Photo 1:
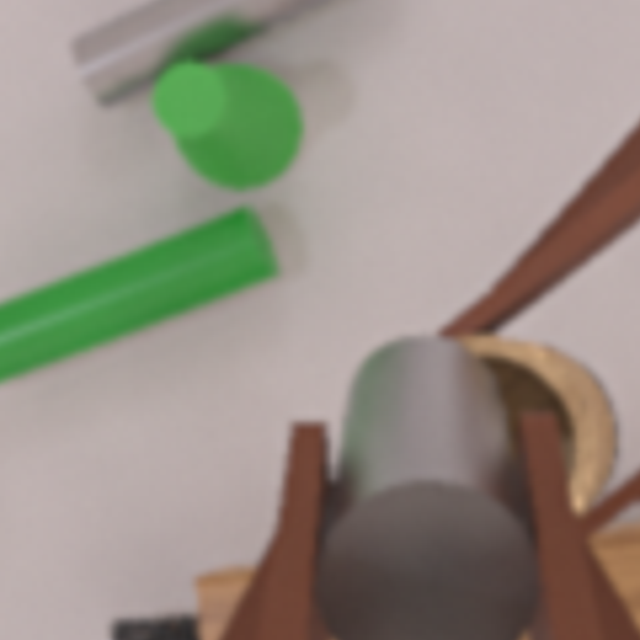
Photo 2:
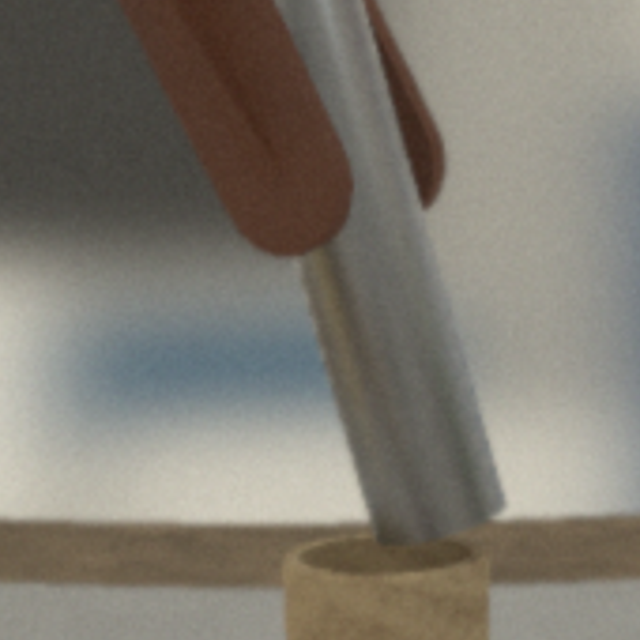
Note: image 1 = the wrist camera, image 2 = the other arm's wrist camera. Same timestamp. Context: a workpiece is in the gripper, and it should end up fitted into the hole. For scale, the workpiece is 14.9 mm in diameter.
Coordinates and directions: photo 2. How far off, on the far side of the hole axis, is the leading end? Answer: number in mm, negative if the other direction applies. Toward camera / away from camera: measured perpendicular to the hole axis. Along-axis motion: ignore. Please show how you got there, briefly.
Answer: Leading end at (441, 522), hole at (385, 554)
Gap along the axis ≈ 3.1 mm
Pushed straight in, it lands at (441, 549)
Its miss has a component of 3.4 px further from the camera
Scale that way ≈ 1.97 px/mm
Offset = 3.4 / 1.97 = 1.7 mm
=> 1.7
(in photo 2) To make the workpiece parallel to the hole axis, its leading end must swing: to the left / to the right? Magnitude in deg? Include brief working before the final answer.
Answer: Leading end at (441, 522)
50 mm back along its center line: (315, 84)
If it were straight, that would be at (429, 68)
The difference has a component of 114.5 px to the left
At about 9.15 px/mm, that's 114.5 / 9.15 = 12.5 mm
Its rear end leans asin(12.5 / 50) = 14° that way, so its leading end points to the right
=> Left, 14 degrees
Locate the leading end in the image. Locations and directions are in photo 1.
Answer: (423, 409)
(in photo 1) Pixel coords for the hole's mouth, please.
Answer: (480, 448)
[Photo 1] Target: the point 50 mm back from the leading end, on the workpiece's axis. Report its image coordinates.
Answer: (426, 543)
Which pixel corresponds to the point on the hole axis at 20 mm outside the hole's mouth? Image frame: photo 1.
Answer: (448, 455)
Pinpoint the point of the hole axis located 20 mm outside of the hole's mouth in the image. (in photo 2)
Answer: (380, 373)
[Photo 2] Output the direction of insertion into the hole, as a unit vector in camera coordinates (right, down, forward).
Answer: [0.02, 1.00, -0.09]
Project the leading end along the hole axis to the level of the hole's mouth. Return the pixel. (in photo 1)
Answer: (428, 409)
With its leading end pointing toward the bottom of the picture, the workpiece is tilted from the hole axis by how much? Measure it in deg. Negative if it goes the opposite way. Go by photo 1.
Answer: -11
